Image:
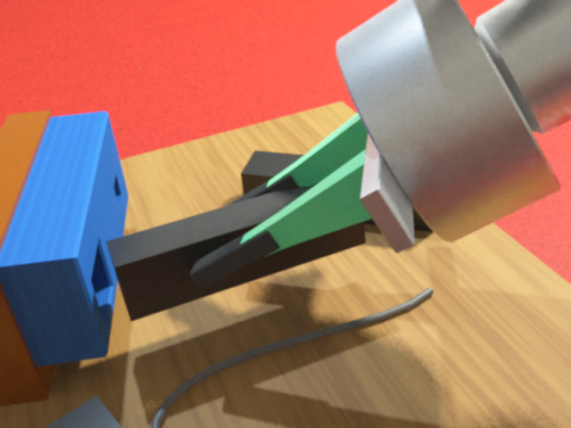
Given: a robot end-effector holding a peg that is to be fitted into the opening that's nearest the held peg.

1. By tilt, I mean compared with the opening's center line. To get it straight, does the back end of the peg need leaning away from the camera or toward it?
Toward the camera
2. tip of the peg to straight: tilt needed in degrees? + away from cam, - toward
+12°
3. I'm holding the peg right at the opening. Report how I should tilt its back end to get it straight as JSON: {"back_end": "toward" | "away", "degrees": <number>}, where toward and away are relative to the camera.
{"back_end": "toward", "degrees": 12}
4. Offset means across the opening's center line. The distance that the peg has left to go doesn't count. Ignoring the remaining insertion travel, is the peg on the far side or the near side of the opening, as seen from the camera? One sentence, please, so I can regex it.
It is on the near side.
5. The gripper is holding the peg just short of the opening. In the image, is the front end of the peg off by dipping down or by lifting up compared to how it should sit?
down
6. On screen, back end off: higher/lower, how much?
Higher, 10°
